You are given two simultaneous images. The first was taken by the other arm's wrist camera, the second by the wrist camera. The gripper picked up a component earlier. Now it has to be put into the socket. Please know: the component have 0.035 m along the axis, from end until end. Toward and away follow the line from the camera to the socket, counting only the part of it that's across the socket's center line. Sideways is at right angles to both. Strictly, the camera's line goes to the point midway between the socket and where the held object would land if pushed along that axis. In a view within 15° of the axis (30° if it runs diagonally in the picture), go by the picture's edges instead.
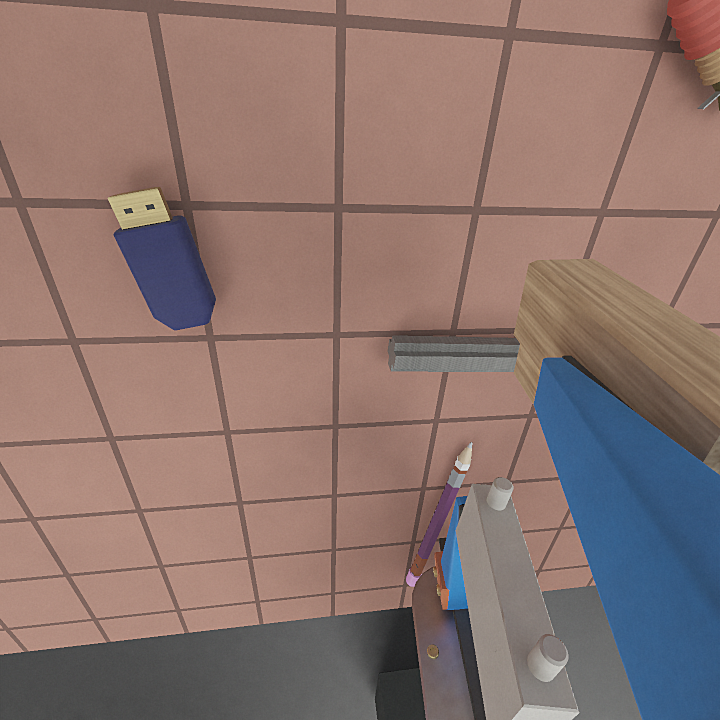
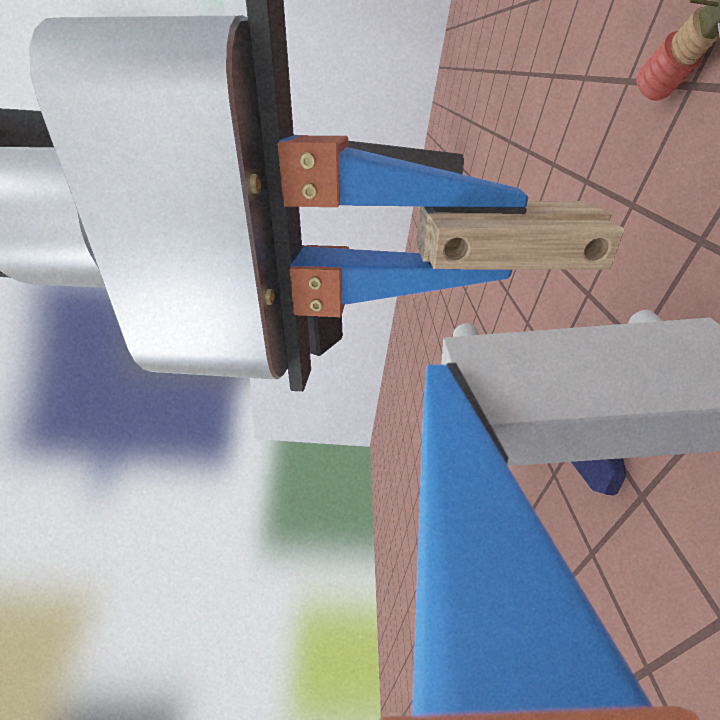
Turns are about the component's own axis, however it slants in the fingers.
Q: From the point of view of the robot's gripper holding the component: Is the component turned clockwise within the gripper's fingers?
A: No
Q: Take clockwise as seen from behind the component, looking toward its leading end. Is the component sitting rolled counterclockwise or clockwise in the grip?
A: Counterclockwise
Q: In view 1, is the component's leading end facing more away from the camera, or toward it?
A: Toward
